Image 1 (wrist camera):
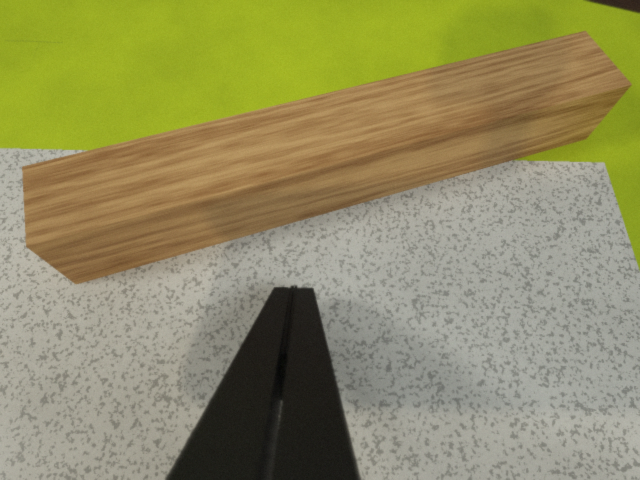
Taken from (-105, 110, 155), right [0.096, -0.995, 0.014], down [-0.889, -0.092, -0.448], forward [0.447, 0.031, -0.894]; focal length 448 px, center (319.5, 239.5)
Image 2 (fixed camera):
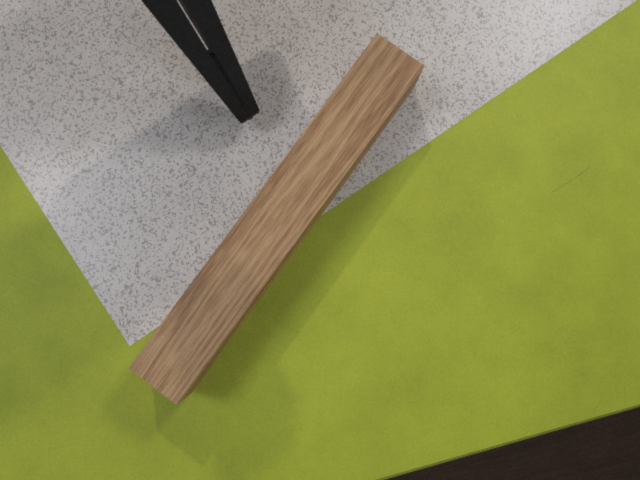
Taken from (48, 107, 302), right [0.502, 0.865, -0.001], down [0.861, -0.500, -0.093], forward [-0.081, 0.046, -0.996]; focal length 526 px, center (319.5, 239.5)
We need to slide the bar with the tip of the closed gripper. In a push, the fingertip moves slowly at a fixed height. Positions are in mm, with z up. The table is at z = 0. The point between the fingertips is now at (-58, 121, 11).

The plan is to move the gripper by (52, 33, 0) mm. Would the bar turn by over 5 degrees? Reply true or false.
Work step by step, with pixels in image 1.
The push goes from (294, 304) to (225, 169).
In image 1, it goes mostly up.
The center of mass is at (344, 150). Projected to the push's height, it's at (343, 159).
The push's line passes left of the center of mass.
Pushing up, left of the center of mass, turns it clockwise.
Answer: true
